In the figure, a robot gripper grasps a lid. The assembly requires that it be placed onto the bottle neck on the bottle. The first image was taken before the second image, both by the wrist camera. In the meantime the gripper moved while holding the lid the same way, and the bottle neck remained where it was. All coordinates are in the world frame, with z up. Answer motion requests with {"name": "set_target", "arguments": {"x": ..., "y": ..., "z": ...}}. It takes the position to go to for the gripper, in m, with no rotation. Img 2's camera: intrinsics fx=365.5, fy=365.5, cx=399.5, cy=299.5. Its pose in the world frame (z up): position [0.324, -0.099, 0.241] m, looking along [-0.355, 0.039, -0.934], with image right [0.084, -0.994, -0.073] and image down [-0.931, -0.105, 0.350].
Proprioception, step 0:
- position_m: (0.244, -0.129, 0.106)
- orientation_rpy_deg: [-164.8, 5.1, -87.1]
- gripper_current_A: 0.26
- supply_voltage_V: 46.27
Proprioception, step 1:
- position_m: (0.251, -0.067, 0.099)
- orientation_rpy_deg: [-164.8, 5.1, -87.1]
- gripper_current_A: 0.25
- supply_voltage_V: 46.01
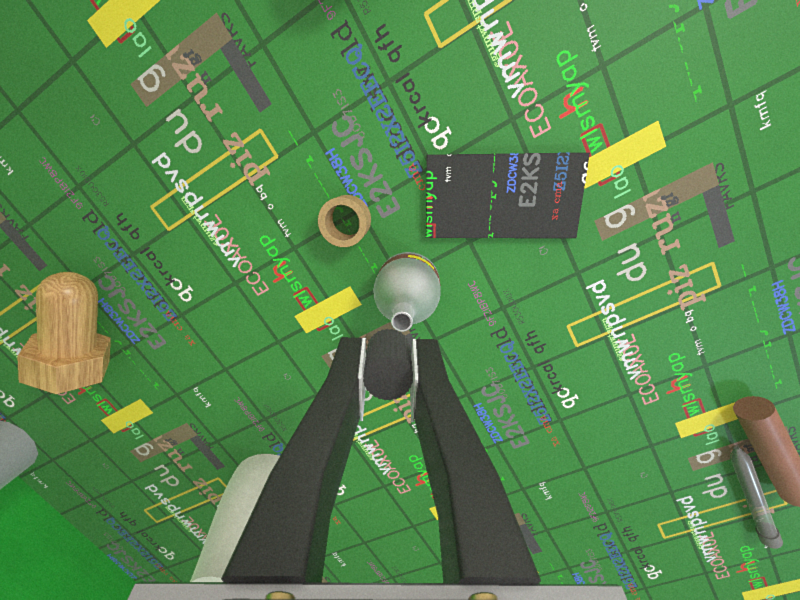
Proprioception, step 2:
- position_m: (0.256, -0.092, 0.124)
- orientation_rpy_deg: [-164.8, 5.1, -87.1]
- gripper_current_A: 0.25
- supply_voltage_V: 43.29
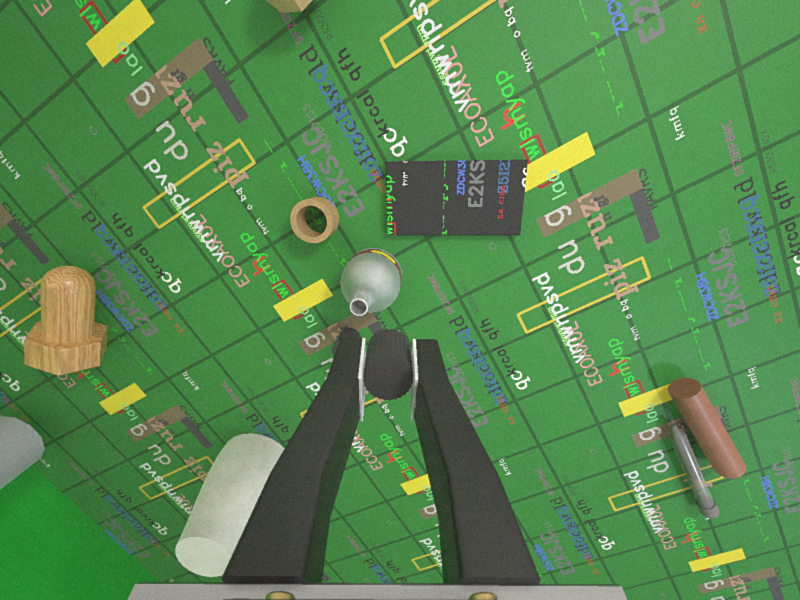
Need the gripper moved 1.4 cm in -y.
{"name": "set_target", "arguments": {"x": 0.256, "y": -0.106, "z": 0.124}}
